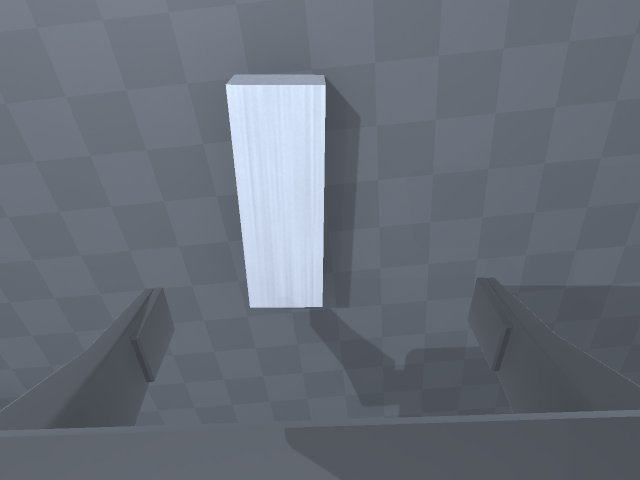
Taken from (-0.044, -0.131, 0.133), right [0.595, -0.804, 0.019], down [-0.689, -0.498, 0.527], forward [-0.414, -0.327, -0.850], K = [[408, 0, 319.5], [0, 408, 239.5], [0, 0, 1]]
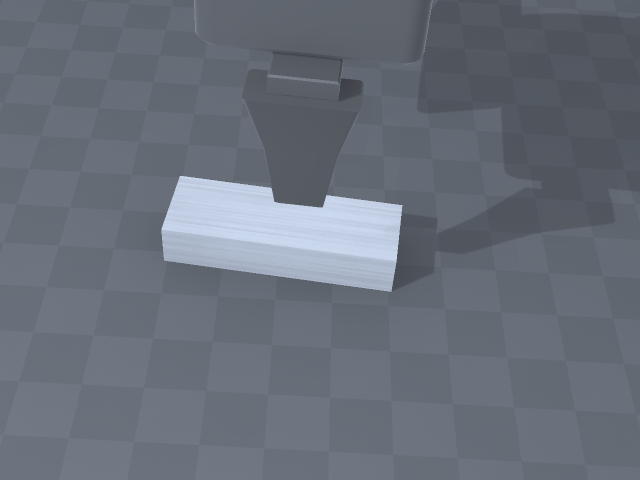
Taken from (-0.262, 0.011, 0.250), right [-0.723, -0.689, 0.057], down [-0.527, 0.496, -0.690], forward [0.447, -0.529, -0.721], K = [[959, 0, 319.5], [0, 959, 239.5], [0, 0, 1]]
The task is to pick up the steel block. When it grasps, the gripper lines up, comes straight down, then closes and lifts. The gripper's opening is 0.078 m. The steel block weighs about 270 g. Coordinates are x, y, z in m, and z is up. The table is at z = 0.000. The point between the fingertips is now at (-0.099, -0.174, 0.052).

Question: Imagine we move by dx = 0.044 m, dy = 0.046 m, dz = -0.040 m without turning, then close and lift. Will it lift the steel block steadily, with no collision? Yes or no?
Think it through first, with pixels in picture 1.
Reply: Open fingertips: (126, 23) and (425, 14)
Their height above the table: 0.012 m
Way in: clear.
Between the pads: nothing. They close 0.008 m to the side of it.
Answer: No

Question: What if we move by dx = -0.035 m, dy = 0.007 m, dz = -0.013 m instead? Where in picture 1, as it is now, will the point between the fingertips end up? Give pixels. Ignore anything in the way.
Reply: (235, 335)

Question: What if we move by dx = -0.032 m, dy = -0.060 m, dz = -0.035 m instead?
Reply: (390, 361)

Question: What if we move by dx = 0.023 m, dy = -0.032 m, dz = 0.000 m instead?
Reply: (469, 303)

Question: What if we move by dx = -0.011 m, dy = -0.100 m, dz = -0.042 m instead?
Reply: (486, 358)
